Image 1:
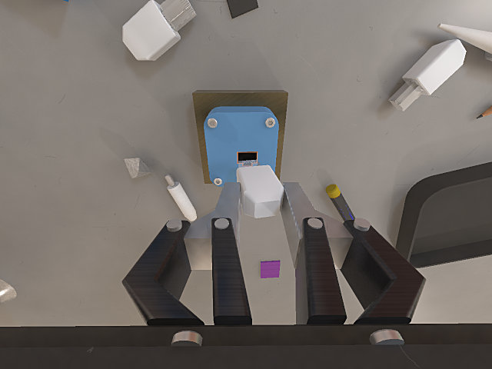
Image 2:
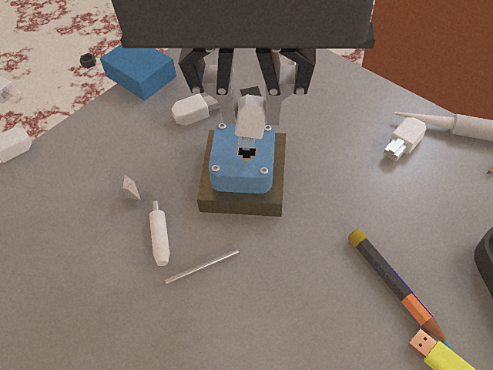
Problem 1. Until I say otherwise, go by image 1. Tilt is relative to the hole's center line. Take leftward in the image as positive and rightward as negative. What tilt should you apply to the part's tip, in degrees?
-9°
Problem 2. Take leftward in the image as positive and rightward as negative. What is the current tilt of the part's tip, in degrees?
9°
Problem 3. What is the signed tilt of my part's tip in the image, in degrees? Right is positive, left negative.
-9°
